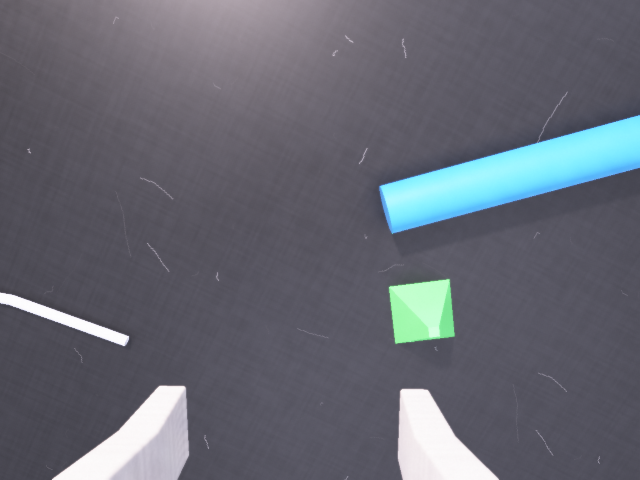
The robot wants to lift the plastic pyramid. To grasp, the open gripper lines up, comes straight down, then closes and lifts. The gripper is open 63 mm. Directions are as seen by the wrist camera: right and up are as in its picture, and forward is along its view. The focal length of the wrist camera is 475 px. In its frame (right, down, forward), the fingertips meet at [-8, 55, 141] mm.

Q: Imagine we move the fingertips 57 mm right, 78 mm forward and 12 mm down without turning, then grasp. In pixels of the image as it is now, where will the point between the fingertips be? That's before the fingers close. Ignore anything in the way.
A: [426, 385]

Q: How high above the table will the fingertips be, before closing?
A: 15 mm

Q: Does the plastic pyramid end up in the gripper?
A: No.

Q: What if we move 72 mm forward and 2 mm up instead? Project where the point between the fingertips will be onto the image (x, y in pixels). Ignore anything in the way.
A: [302, 356]

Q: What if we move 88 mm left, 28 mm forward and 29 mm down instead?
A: [51, 474]

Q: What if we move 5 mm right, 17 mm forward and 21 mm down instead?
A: [311, 468]
